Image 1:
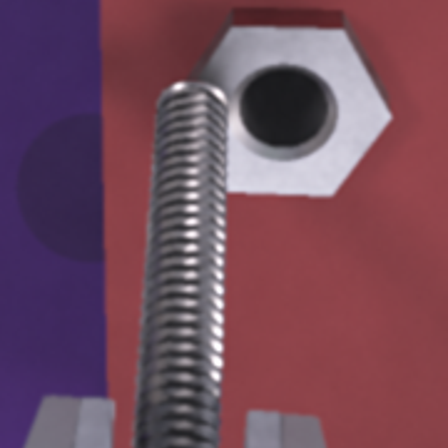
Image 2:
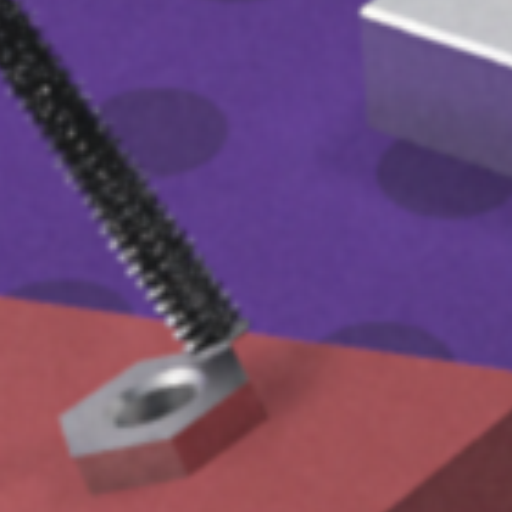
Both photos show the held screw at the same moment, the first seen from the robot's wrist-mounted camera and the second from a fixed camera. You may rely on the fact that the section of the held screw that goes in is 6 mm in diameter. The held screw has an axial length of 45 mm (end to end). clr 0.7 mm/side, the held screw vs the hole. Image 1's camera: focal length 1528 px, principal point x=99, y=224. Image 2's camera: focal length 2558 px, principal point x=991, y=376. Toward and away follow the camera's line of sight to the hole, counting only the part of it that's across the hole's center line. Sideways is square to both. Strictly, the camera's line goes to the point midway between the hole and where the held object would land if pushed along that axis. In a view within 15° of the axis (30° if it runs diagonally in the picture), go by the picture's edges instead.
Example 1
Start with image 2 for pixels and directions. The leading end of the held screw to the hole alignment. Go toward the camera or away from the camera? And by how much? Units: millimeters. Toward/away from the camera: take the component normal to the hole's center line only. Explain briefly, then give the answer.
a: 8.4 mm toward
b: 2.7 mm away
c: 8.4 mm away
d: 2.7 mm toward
Image 2: leading end at x=222, y=343, hole at x=153, y=398
Image 1: leading end at x=192, y=105, hole at x=283, y=113
Let g be the gap along the axis, d the offset away from image 2's camera, and s the offset to the right in image 2
s ≈ 6.8 mm
In image 2 it looks 1.9 mm out along the axis: 0.92 g + 0.39 d - 0.01 s = 1.9
In image 1 it looks -0.6 mm out along the axis: 0.46 g + 0.76 d - 0.46 s = -0.6
Solving: g = 1.0 mm, d = 2.7 mm
Answer: d
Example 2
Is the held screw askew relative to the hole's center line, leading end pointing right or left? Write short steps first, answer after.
Leading end at x=222, y=343
20 mm back along its center line: x=81, y=141
If it were straight, that would be at x=123, y=132
The difference has a component of 41.1 px left
At about 12.86 px/mm, that's 41.1 / 12.86 = 3.2 mm
Its back end leans asin(3.2 / 20) = 9° that way, so its leading end points right
Answer: Right
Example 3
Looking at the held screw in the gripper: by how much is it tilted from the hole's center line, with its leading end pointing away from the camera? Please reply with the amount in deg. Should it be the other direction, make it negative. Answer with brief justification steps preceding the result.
If it were straight, the held screw would be seen about 68° from end-on
It's seen about 81° from end-on
Its back end leans 81 - 68 = 13° away from the camera, so its leading end points toward the camera
Answer: -13
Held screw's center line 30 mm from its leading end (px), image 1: x=177, y=407
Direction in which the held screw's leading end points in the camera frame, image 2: [0.48, 0.82, 0.32]
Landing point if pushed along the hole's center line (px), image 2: x=226, y=352
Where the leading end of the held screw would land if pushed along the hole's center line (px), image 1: x=193, y=100
